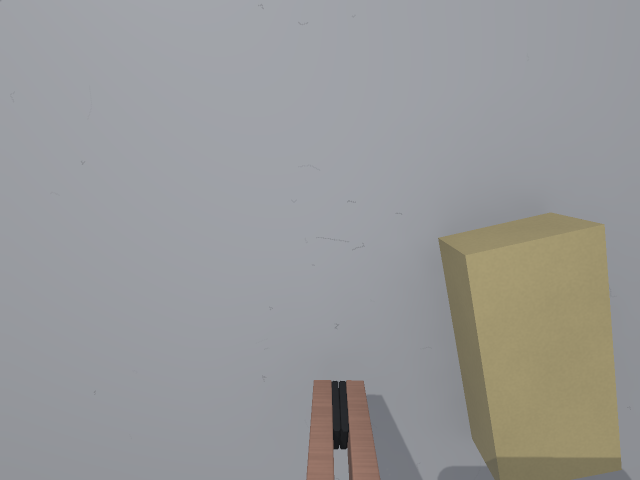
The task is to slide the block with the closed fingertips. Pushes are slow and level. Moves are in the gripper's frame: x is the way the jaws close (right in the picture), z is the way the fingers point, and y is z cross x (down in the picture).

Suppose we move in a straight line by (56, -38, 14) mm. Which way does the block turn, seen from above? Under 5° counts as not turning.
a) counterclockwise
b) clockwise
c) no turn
b
